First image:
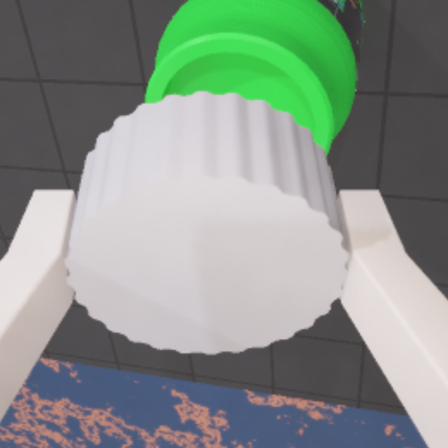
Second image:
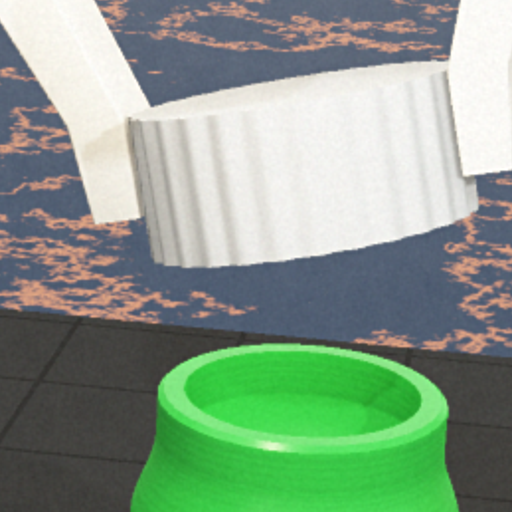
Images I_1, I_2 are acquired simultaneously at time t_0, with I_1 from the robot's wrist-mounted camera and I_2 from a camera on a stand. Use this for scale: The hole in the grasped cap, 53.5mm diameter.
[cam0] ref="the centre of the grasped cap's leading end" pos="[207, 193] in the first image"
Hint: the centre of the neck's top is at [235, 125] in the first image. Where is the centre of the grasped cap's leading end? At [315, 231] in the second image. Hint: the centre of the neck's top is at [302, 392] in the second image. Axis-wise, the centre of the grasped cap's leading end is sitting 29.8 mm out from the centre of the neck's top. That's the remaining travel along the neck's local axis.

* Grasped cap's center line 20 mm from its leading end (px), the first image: [207, 259]
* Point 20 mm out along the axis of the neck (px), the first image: [218, 167]
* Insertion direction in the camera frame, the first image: [0.24, -0.60, 0.76]
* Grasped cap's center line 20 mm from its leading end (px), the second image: [296, 118]
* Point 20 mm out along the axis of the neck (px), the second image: [309, 285]
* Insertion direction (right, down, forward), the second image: [-0.05, 0.96, 0.28]
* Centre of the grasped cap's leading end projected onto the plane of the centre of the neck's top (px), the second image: [305, 391]
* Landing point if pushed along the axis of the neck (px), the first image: [234, 126]

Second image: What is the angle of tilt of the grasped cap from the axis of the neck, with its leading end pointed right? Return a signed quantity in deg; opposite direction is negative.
13

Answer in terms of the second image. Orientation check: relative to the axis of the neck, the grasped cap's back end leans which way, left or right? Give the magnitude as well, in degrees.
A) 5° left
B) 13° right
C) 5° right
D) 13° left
D

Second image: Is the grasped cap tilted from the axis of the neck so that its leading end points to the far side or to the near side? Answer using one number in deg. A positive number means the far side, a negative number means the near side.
-9

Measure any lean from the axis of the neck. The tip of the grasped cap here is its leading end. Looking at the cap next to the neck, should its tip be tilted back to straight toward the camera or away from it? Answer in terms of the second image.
Its tip should be tilted back away from the camera.

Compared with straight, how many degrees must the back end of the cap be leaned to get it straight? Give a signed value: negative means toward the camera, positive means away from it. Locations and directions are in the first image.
-2°

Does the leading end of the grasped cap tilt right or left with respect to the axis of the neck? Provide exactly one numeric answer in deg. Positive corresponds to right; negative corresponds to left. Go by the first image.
-15

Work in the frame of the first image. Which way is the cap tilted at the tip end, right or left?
Left
